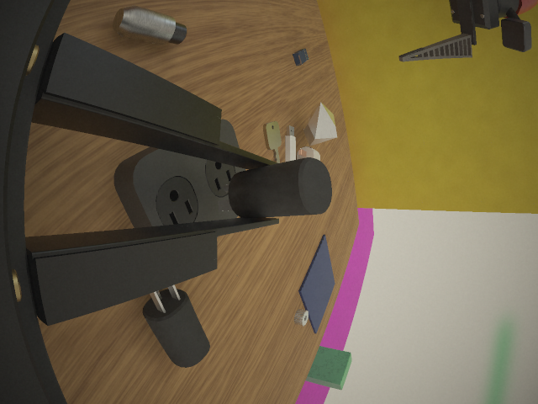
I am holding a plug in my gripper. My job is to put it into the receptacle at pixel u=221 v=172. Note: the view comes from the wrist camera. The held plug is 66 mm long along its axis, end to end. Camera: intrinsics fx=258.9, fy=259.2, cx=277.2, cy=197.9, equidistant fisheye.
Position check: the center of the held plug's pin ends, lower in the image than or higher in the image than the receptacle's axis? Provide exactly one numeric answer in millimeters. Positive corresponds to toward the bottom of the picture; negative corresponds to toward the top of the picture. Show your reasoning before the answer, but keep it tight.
Tip at (226, 197), receptacle at (221, 172)
Gap along the axis ≈ 7.4 mm
Pushed straight in, it lands at (217, 197)
Its miss has a component of 24.5 px toward the bottom of the picture
Scale that way ≈ 1.54 px/mm
Offset = 24.5 / 1.54 = 15.9 mm
Answer: 15.9
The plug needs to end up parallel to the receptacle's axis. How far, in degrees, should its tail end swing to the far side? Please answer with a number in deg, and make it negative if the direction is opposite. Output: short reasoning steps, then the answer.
Tip at (226, 197)
50 mm back along its center line: (291, 189)
If it were straight, that would be at (299, 200)
The difference has a component of 6.3 px to the near side
At about 0.82 px/mm, that's 6.3 / 0.82 = 7.7 mm
Its tail end leans asin(7.7 / 50) = 9° that way, so its tip points to the far side
Answer: 9
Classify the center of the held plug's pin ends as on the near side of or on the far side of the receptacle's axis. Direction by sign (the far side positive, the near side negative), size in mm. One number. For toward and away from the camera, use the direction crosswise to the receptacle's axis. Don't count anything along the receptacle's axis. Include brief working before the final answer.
Tip at (226, 197), receptacle at (221, 172)
Gap along the axis ≈ 7.4 mm
Pushed straight in, it lands at (217, 197)
Its miss has a component of 3.9 px to the near side
Scale that way ≈ 1.02 px/mm
Offset = 3.9 / 1.02 = 3.8 mm
Answer: -3.8
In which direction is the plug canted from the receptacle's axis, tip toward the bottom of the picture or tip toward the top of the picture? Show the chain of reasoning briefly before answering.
Tip at (226, 197)
50 mm back along its center line: (291, 189)
If it were straight, that would be at (299, 200)
The difference has a component of 11.6 px toward the top of the picture
At about 1.95 px/mm, that's 11.6 / 1.95 = 5.9 mm
Its tail end leans asin(5.9 / 50) = 7° that way, so its tip points toward the bottom of the picture
Answer: Down
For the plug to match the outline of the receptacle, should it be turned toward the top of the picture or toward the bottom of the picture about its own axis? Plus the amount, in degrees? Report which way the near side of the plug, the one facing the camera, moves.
30° down
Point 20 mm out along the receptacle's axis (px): (246, 172)
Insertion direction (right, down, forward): [-0.88, -0.03, 0.48]
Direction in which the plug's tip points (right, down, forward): [-0.78, 0.09, 0.61]
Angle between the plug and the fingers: 73°
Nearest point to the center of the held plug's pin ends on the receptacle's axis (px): (230, 172)
